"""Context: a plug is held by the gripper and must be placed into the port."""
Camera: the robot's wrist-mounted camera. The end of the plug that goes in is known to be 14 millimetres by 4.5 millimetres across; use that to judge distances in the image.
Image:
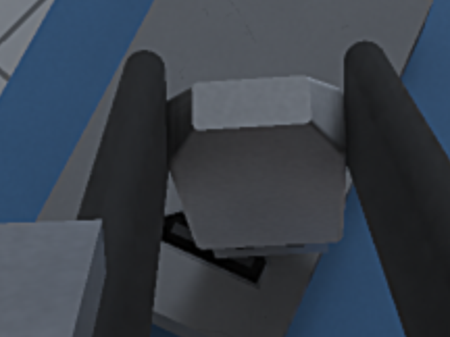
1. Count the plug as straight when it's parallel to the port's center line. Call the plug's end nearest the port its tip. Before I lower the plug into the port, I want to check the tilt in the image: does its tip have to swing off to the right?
No

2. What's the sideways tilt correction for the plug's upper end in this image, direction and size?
Right, 4°

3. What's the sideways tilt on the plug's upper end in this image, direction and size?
Left, 4°

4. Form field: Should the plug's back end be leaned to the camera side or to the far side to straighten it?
The back end should be leaned 2° to the camera side.

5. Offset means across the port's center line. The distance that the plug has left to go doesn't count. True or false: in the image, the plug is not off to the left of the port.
True

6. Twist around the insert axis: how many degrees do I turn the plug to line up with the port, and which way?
27°, clockwise

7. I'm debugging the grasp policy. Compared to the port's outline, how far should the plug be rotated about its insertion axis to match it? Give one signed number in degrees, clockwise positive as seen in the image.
27°
